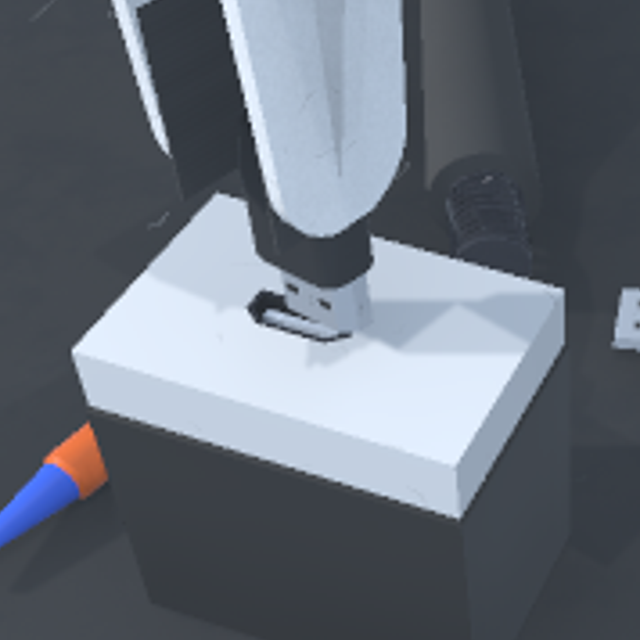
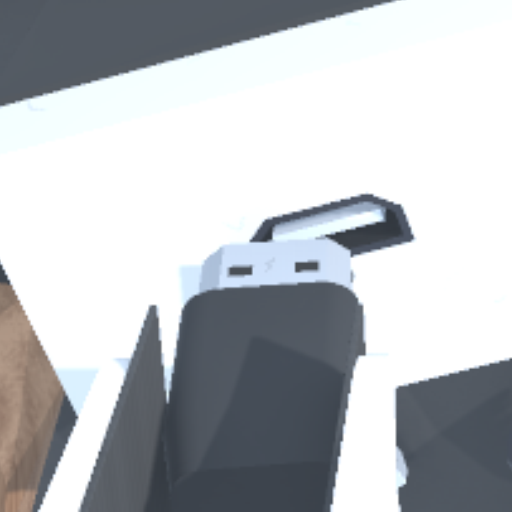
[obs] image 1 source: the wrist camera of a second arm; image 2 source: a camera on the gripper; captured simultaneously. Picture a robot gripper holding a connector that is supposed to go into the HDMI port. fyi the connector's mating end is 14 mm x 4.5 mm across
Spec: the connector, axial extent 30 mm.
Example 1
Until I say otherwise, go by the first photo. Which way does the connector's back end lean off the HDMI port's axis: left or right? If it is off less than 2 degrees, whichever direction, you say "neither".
neither

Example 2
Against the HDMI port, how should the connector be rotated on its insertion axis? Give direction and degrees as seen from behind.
Anticlockwise 16°

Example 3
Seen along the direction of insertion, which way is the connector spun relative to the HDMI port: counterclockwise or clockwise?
It's spun clockwise.

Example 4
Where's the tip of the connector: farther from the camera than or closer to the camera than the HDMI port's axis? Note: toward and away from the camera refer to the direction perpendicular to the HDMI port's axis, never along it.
Closer

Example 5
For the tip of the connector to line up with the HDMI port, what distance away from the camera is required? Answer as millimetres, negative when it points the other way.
+3.1

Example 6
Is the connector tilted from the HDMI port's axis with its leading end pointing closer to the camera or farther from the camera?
Closer

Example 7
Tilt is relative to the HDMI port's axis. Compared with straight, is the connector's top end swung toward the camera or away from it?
The top end is swung away from the camera.

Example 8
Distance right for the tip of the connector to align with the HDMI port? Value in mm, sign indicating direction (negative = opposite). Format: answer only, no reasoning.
-3.3

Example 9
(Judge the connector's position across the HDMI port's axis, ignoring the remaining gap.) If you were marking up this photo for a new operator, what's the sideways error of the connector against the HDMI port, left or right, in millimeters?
Right, 3.3 mm
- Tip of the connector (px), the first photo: (325, 313)
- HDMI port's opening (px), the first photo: (300, 318)
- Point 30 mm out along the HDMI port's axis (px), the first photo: (269, 143)
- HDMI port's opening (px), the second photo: (327, 233)
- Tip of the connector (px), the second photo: (277, 257)
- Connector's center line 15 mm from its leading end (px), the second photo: (269, 369)
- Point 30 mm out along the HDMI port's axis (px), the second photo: (284, 455)
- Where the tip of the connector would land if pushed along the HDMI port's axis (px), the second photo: (281, 239)
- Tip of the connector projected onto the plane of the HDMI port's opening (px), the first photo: (327, 329)

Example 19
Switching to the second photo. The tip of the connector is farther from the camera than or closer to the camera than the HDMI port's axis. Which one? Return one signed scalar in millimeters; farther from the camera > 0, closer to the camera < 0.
+1.7

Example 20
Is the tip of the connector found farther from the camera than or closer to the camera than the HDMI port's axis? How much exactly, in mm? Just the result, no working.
1.7 mm farther
